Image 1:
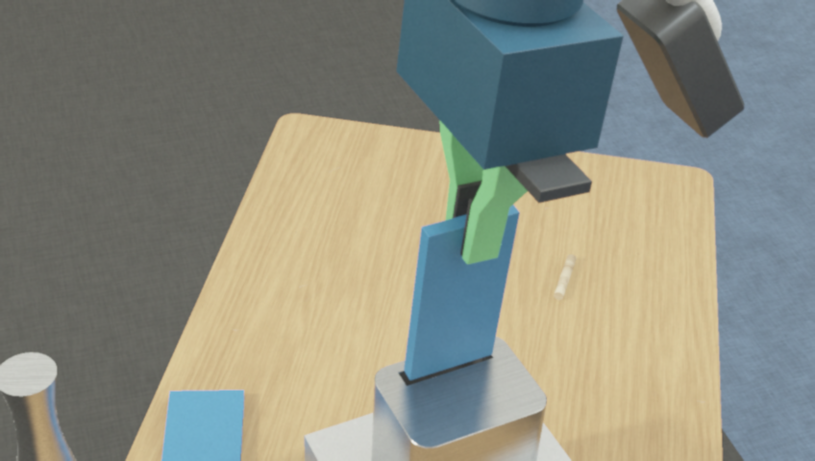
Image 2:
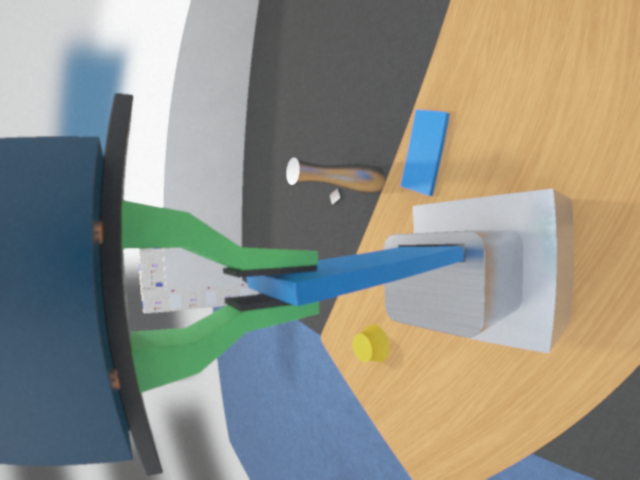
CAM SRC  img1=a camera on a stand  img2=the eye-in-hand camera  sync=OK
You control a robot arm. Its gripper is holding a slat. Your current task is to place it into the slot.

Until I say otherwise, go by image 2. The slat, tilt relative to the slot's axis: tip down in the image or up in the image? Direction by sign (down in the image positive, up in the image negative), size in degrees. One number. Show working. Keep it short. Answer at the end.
Tip at x=428, y=253
50 mm back along its center line: x=356, y=268
If it were straight, that would be at x=355, y=260
The difference has a component of 8.2 px down in the image
At about 2.41 px/mm, that's 8.2 / 2.41 = 3.4 mm
Its tail end leans asin(3.4 / 50) = 4° that way, so its tip points up in the image
Answer: -4
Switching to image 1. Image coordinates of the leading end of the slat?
x=448, y=362
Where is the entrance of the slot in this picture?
x=446, y=365
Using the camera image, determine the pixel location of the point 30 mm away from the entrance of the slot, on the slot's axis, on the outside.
x=450, y=318
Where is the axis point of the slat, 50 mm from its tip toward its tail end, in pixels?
x=460, y=286
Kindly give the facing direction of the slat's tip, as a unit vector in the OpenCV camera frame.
[-0.08, 0.73, 0.68]
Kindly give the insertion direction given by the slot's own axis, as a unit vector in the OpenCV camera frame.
[-0.05, 0.77, 0.64]
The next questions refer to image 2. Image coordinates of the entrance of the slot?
x=428, y=252
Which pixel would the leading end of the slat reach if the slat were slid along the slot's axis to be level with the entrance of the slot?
x=430, y=253
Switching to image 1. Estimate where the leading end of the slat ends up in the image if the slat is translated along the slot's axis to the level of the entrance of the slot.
x=448, y=364
